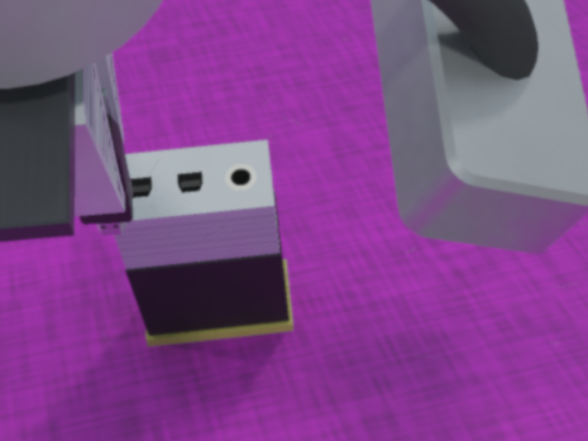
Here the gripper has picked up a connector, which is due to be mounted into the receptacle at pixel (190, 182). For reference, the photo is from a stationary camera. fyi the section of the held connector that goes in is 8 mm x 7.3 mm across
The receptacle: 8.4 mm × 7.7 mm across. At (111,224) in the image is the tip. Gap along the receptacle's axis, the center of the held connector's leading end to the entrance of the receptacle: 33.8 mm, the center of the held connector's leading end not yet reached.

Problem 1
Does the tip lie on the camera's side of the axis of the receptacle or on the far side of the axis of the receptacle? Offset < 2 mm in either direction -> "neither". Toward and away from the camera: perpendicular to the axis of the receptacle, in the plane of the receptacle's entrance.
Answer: Camera's side
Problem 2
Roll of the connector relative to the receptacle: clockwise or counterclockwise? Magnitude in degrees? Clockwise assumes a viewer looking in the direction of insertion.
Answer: 1° clockwise
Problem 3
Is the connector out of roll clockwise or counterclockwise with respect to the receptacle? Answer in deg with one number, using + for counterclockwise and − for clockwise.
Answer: -1
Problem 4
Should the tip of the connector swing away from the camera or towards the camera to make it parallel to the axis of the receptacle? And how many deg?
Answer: 5° towards
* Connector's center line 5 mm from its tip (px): (109,216)
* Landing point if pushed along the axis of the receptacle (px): (131,278)
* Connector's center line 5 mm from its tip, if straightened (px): (108,215)
